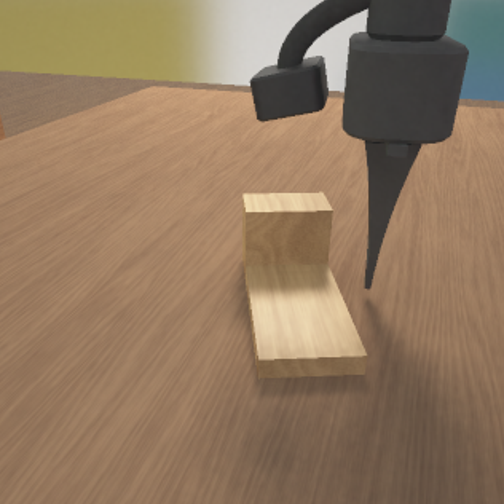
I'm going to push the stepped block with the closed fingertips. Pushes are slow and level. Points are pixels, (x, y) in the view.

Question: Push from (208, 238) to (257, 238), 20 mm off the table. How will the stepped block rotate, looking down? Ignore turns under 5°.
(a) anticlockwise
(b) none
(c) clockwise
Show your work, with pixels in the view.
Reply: In the view, it goes mostly right.
The center of mass is at (289, 266).
The push's line passes above the center of mass.
Pushing right, above the center of mass, turns it clockwise.
Answer: c
